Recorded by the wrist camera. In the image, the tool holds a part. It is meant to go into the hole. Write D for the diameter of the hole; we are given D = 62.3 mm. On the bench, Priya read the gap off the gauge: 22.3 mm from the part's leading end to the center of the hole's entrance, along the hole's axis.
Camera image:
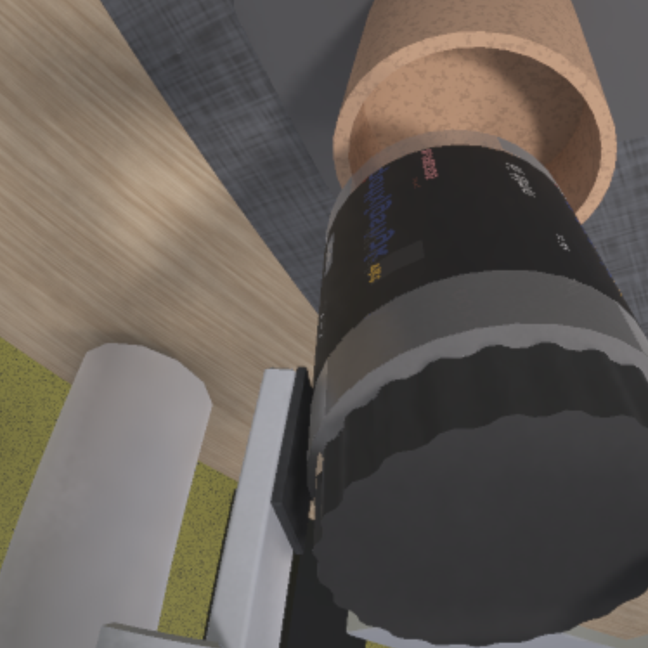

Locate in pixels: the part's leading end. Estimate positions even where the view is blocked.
(448, 241)
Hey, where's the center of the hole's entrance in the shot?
(475, 161)
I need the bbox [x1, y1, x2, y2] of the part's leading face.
[335, 135, 557, 332]
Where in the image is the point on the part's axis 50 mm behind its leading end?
(481, 388)
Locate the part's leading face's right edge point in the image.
(558, 235)
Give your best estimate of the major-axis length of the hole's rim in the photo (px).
253 px
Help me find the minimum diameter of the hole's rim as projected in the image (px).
206 px
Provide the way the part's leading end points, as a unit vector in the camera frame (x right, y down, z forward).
[-0.10, -0.43, 0.90]
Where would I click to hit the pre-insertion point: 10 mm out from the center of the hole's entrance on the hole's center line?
(475, 186)
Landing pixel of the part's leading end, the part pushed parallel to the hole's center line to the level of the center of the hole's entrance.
(450, 181)
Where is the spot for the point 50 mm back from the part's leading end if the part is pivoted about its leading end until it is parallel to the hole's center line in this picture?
(442, 432)
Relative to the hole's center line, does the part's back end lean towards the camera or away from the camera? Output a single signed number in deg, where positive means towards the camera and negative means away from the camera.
13
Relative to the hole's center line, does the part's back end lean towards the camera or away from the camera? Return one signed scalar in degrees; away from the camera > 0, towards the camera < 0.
-13
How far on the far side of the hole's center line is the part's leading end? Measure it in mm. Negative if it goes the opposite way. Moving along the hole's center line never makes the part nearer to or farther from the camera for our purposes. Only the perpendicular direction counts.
6.1
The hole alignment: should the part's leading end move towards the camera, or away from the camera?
towards
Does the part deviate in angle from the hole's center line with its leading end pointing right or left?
left
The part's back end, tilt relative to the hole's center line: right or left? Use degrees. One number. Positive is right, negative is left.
7
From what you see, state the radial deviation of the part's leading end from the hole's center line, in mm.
8.6 mm
